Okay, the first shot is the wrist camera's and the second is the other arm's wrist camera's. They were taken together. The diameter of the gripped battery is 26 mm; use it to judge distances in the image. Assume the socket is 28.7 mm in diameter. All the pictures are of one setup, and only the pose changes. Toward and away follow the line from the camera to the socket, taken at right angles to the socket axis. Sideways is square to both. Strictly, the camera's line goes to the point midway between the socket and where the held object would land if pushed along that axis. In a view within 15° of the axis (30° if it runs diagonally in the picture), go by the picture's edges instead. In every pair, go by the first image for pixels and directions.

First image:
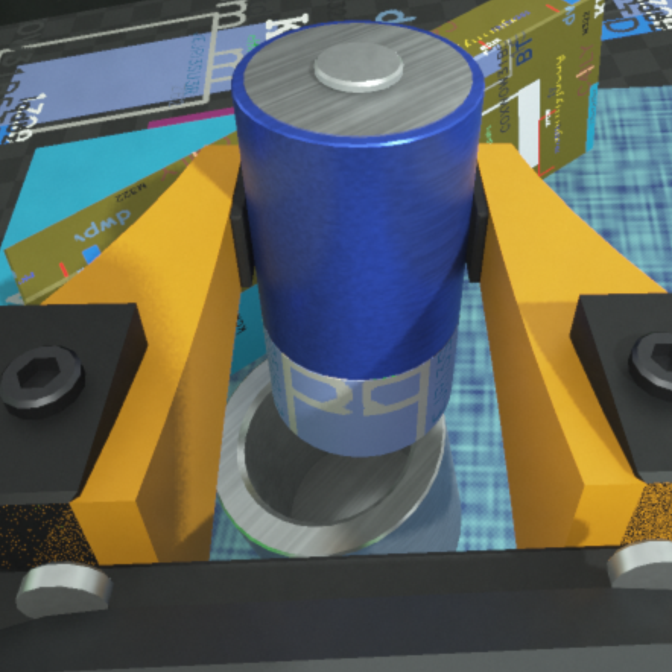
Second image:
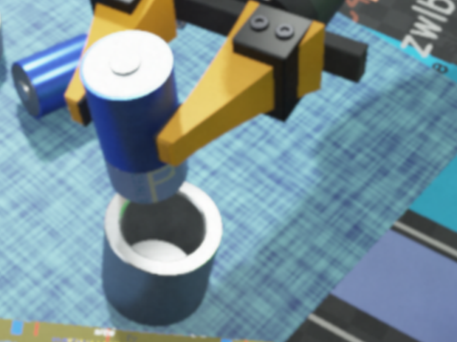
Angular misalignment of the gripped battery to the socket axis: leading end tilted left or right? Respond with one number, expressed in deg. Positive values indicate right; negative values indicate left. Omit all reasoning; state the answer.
-11
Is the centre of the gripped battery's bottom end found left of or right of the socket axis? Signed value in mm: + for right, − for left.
8
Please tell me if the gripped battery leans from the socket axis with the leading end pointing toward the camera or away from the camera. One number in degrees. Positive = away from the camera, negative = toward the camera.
-4
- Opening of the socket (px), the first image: (326, 432)
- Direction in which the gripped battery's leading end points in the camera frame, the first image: [-0.03, 0.78, 0.63]
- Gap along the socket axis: 19 mm

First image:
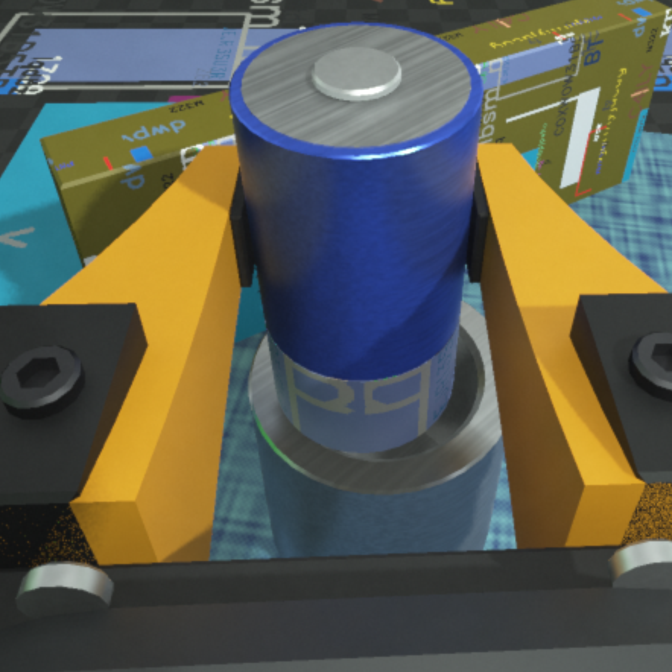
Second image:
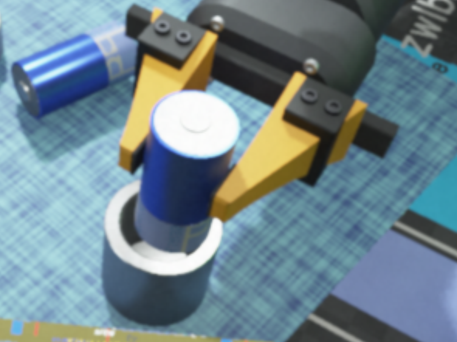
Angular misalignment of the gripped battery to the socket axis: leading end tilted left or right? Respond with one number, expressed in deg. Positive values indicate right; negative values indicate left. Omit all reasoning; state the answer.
1
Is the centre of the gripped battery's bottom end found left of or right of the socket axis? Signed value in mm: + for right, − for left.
-3
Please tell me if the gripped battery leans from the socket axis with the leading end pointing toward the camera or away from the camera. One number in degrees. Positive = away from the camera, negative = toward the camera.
2
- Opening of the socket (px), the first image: (382, 369)
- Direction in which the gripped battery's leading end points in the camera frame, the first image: [-0.02, 0.76, 0.65]
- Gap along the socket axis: 1 mm
